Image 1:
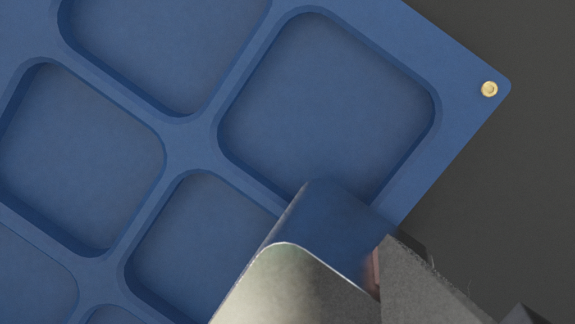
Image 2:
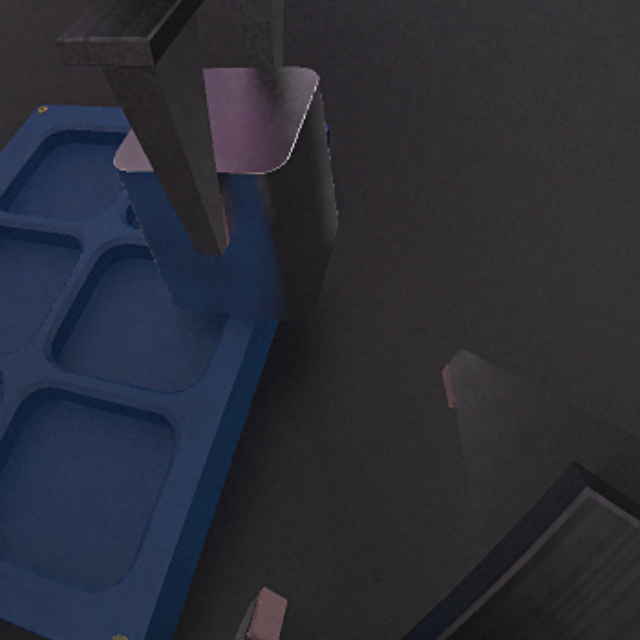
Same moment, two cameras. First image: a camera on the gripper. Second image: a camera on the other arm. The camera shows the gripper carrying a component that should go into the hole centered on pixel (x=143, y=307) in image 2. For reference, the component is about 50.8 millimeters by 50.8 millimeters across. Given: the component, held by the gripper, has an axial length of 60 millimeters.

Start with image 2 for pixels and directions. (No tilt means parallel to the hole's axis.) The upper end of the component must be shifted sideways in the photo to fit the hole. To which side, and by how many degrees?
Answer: Right, 3.5°

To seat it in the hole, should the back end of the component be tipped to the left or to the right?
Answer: right

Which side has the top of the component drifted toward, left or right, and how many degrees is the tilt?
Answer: Left, 3.5°

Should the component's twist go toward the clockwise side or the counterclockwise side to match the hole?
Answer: clockwise

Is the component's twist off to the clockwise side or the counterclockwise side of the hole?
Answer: counterclockwise

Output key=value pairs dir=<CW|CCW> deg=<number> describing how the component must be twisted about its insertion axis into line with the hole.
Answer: dir=CW deg=1.6

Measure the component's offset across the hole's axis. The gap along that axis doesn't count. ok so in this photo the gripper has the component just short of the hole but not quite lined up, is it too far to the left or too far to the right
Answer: too far to the right

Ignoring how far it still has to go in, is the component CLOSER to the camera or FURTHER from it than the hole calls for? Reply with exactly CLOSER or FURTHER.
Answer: FURTHER

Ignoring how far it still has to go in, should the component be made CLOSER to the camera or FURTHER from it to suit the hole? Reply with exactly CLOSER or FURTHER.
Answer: CLOSER

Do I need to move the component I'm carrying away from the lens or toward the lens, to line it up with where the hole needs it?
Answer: I need to move it toward the lens.

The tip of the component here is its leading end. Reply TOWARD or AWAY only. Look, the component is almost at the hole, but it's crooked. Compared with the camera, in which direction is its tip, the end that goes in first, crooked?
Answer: TOWARD

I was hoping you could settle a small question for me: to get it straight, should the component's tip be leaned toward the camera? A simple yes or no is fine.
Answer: No

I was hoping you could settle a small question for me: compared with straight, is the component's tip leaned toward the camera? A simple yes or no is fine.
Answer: Yes
